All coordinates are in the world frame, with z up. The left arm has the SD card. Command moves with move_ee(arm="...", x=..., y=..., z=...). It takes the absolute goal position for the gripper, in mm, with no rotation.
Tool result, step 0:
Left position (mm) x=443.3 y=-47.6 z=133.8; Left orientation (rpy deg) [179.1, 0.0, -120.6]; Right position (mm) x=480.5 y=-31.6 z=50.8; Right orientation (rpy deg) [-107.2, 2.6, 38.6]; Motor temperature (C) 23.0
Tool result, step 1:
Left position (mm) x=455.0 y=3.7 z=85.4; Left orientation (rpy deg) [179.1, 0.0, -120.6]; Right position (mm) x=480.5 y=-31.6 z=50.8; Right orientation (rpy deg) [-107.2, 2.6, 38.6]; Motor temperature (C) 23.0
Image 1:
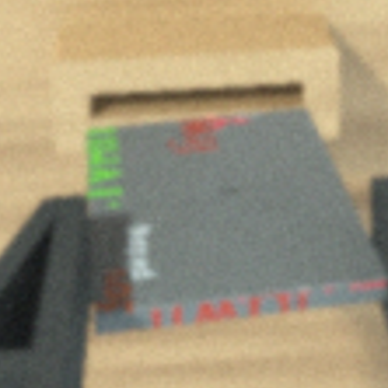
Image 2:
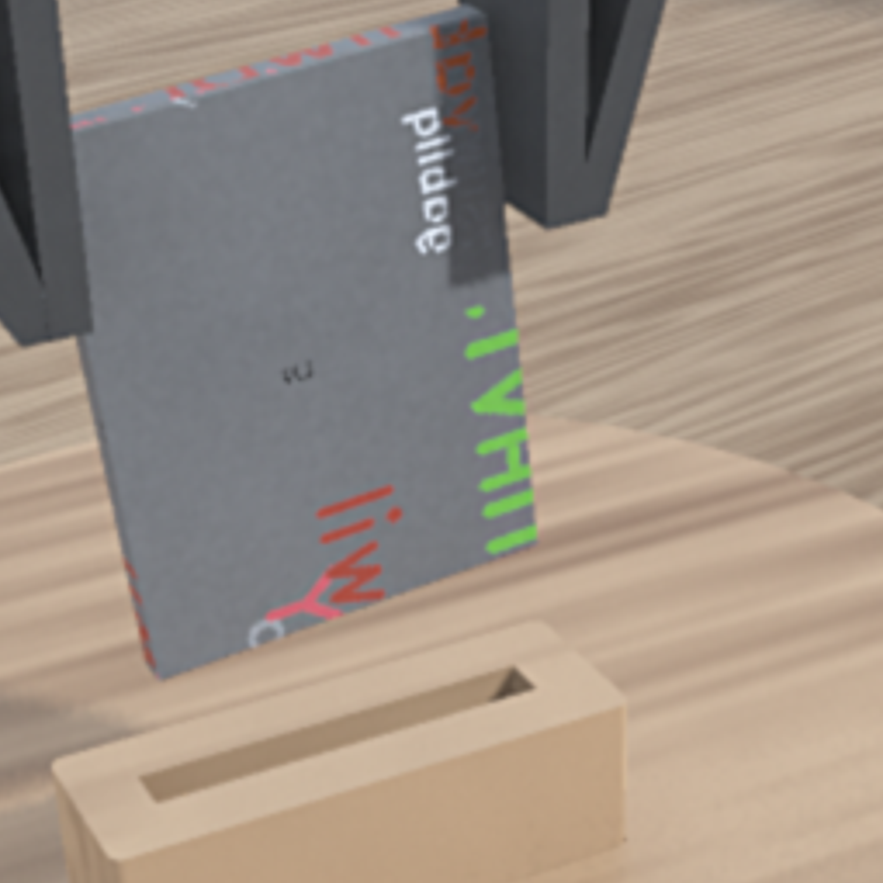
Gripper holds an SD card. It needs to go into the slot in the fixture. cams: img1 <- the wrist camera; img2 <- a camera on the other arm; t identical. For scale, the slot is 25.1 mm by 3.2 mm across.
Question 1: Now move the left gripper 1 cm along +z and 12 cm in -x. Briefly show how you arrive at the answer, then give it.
Now at x=455.0 y=3.7 z=85.4
Move by x=-120.0 y=0.0 z=10.0
x: 455.0 - 120.0 = 335.0
y: 3.7 + 0.0 = 3.7
z: 85.4 + 10.0 = 95.4
Final answer: move_ee(arm="left", x=335.0, y=3.7, z=95.4)

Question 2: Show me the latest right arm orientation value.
[-107.2, 2.6, 38.6]
